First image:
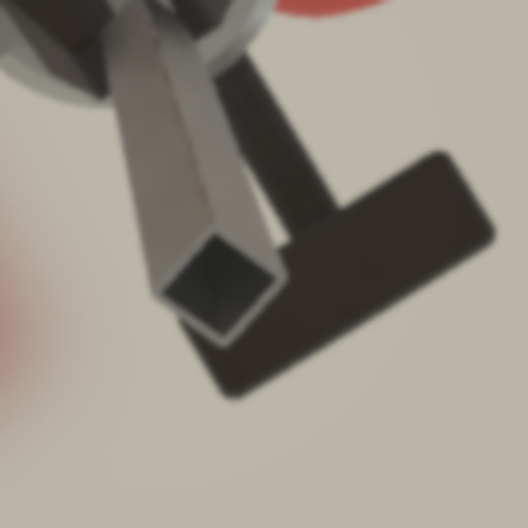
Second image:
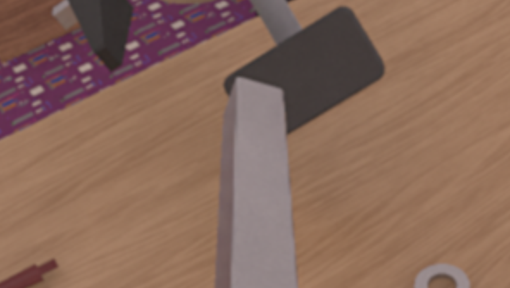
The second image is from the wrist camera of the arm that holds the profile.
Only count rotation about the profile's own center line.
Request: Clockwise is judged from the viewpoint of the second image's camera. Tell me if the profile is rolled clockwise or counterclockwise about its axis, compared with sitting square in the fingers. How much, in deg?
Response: 19° clockwise
